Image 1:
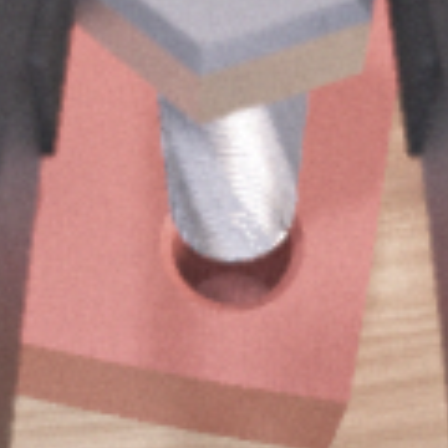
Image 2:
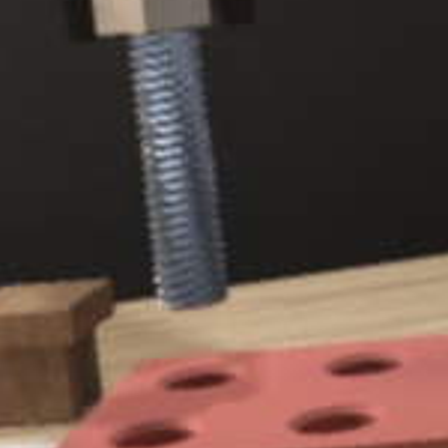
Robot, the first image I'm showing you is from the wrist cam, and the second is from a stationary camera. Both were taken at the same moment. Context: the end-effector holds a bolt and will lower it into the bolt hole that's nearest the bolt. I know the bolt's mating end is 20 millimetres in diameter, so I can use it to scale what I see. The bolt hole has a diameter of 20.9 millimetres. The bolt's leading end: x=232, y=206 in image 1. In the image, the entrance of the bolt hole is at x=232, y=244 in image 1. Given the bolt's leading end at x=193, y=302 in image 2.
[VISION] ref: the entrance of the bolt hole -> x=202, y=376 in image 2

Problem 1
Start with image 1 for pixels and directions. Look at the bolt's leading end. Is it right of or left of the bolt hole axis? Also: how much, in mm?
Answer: 0.0 mm
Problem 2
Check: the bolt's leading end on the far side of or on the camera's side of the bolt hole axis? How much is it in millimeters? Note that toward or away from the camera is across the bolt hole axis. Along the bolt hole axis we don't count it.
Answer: 0.2 mm to the camera's side
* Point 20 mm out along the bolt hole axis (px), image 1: x=232, y=207
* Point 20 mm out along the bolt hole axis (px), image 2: x=194, y=307
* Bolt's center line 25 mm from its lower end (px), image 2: x=183, y=215
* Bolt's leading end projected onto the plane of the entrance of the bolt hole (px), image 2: x=202, y=376
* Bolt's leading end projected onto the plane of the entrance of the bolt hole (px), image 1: x=232, y=245
